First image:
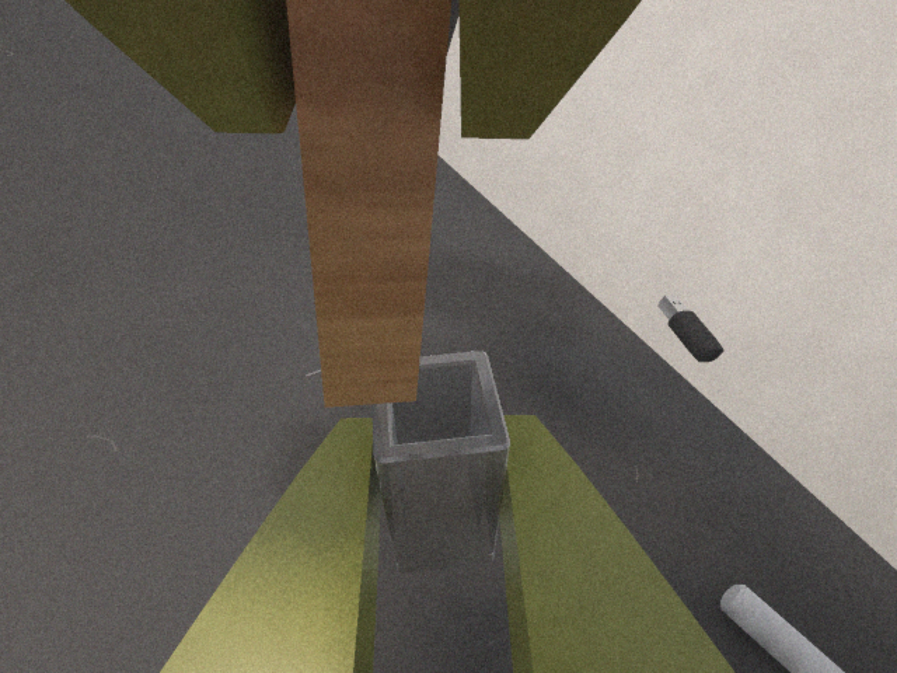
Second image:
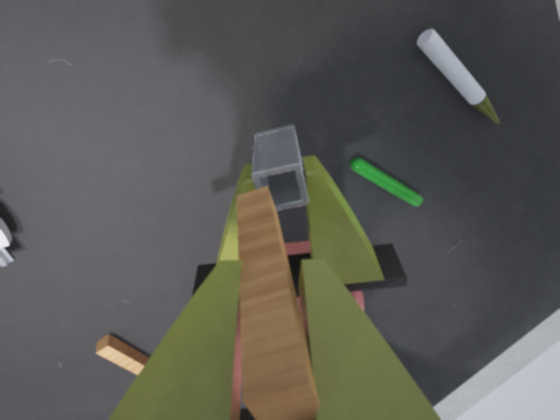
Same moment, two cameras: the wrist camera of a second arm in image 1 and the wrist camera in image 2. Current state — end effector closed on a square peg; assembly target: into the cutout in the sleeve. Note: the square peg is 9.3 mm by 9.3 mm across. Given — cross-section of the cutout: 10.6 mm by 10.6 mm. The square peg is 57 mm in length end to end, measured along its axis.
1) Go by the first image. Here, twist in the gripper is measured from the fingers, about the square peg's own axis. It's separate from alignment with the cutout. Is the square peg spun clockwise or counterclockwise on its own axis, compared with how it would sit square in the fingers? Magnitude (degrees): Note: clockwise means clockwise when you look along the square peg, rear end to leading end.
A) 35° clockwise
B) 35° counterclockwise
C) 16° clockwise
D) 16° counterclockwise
D
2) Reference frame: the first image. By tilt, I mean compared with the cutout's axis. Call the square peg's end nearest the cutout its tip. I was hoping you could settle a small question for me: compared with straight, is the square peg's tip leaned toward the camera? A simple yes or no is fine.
Yes
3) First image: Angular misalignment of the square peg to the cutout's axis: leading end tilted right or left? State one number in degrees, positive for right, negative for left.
-6
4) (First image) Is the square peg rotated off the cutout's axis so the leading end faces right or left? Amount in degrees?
Left, 6°
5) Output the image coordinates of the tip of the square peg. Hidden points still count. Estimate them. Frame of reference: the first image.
(367, 371)
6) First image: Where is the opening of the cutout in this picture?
(435, 399)
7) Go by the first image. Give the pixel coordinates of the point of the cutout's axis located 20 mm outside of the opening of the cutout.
(430, 260)
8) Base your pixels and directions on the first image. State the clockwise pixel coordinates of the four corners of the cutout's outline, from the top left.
(387, 370), (472, 361), (489, 432), (392, 443)
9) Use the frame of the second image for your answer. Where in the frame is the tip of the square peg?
(257, 204)
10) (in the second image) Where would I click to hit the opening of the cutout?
(281, 189)
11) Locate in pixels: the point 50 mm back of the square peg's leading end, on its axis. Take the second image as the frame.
(278, 362)
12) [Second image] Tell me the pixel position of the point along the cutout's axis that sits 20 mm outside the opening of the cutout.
(283, 231)
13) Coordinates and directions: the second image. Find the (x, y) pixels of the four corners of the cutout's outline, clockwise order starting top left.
(259, 178), (294, 170), (301, 200), (268, 207)
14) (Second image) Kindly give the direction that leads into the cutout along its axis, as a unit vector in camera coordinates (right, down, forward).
[0.00, -0.58, 0.81]
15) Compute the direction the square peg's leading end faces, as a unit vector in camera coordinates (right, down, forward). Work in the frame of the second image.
[-0.10, -0.53, 0.84]
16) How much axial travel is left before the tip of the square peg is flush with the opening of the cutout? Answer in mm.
6 mm
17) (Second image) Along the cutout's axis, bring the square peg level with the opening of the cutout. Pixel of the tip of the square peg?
(257, 193)
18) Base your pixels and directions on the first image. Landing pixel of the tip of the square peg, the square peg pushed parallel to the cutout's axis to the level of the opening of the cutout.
(373, 403)
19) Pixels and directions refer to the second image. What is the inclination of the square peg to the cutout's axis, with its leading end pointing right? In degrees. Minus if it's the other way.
-6
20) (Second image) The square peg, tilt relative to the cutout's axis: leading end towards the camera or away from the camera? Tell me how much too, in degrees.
Away, 4°
